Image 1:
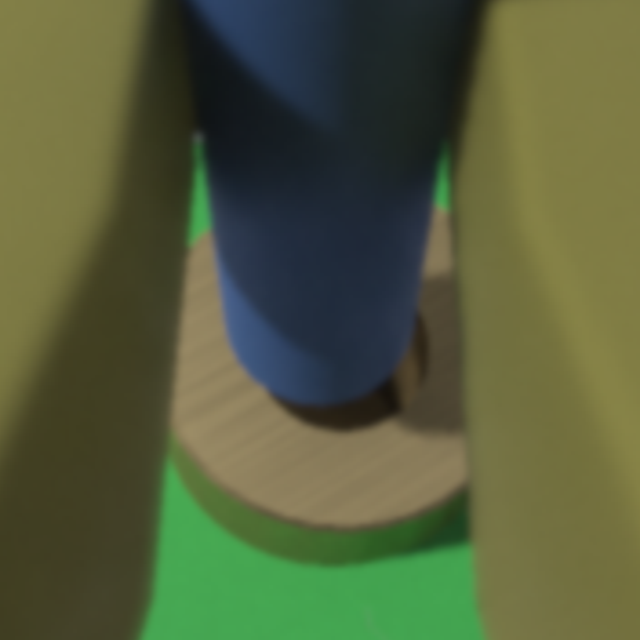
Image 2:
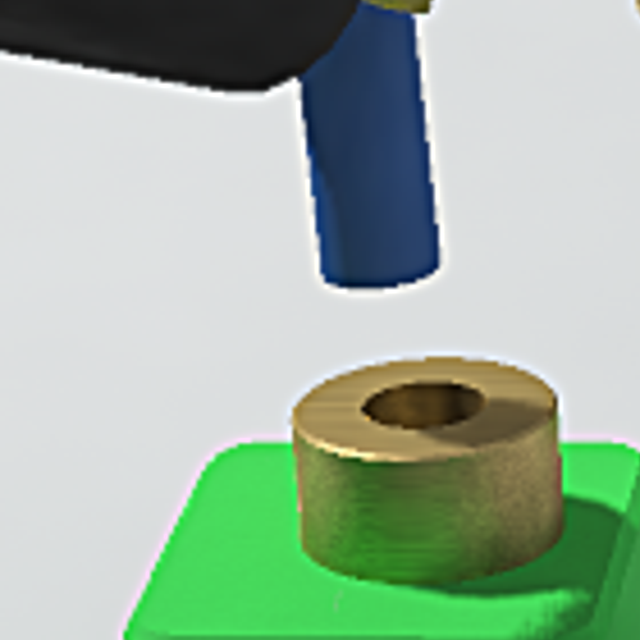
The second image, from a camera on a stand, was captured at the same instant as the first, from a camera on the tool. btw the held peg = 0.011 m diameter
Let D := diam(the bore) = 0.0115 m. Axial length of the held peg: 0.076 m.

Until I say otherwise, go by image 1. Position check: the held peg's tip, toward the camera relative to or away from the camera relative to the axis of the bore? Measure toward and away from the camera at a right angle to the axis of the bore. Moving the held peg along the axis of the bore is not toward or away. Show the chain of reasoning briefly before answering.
Image 1: tip at (319, 313), bore at (342, 348)
Image 2: tip at (381, 269), bore at (424, 405)
Let g be the gap along the axis, d the offset away from image 1's camera, and s the offset to the right in image 1
s ≈ -1.8 mm
In image 1 it looks 1.7 mm out along the axis: 0.3 g + 0.95 d + 0.02 s = 1.7
In image 2 it looks 12.6 mm out along the axis: 0.93 g + 0.23 d - 0.3 s = 12.6
Solving: g = 13.6 mm, d = -2.5 mm
=> toward
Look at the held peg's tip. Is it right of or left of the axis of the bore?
left
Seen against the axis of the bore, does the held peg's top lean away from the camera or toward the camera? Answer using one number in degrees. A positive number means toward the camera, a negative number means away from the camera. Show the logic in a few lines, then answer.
If it were straight, the held peg would be seen about 18° from end-on
It's seen about 17° from end-on
Its top leans 18 - 17 = 1° toward the camera, so its tip points away from the camera
=> 1
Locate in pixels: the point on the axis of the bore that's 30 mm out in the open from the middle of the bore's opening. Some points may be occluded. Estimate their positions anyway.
(378, 172)
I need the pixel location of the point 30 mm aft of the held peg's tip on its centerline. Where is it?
(322, 104)
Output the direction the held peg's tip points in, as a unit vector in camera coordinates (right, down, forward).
[0.00, 0.52, 0.86]
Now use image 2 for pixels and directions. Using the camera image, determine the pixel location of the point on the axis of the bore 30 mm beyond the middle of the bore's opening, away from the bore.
(403, 95)
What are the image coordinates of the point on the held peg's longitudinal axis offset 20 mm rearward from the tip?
(357, 59)
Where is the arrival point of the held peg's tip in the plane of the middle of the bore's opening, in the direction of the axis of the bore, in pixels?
(391, 407)
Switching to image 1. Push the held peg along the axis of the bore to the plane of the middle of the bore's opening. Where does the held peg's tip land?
(309, 378)
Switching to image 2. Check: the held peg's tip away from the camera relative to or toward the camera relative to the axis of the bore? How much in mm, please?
toward, 0.1 mm
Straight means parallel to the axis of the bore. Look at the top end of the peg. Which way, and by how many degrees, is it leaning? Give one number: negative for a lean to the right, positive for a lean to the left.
+2°
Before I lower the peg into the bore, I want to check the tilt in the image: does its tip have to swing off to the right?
No
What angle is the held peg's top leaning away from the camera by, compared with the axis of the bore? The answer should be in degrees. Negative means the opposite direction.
1
